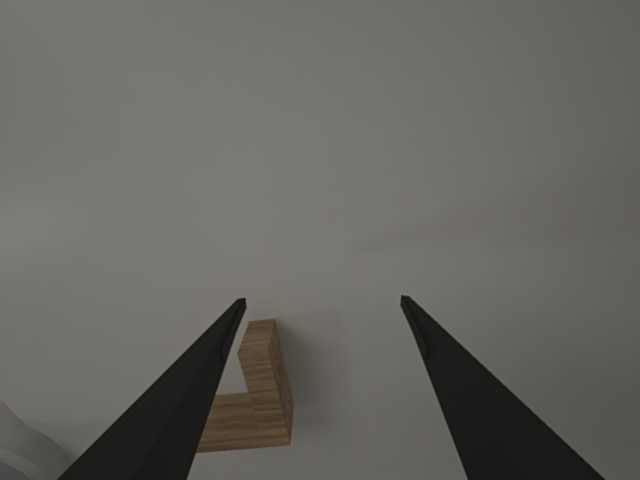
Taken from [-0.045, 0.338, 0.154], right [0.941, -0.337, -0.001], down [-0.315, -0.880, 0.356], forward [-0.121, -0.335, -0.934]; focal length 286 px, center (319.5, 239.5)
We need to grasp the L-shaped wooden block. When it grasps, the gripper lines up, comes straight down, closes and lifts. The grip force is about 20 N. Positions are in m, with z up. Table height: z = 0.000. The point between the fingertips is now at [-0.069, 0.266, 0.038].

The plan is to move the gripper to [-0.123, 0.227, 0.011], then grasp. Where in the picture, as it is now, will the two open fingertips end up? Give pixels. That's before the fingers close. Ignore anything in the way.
[206, 352] and [321, 351]

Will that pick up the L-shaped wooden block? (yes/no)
yes

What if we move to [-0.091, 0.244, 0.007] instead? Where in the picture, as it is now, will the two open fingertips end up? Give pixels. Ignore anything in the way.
[240, 314] and [360, 312]

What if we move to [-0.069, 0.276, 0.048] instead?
[231, 299] and [401, 296]
